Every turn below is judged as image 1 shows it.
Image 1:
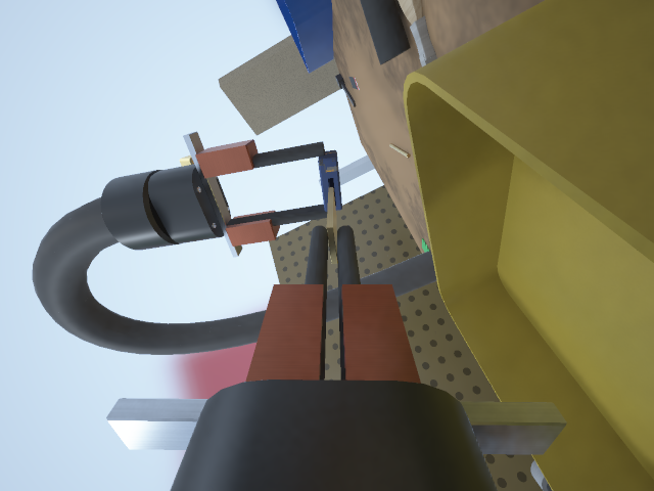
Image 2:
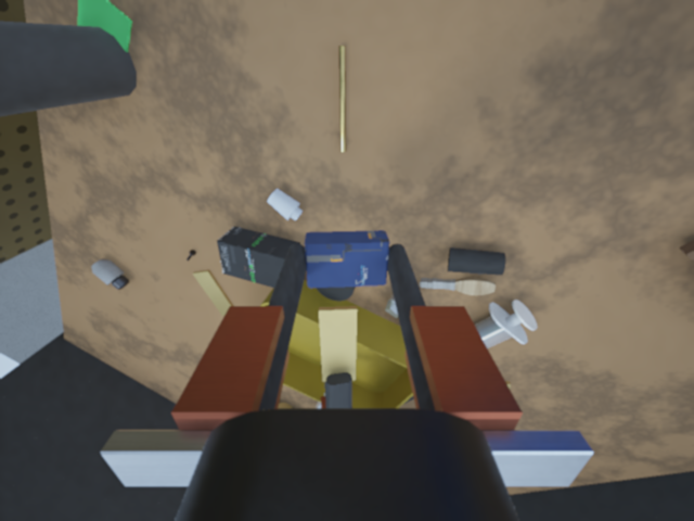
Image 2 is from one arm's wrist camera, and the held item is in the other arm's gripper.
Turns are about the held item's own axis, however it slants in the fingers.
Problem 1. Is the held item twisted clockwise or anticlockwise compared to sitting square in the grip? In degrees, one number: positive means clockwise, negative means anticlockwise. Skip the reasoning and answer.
-6
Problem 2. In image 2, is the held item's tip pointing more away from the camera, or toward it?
Toward
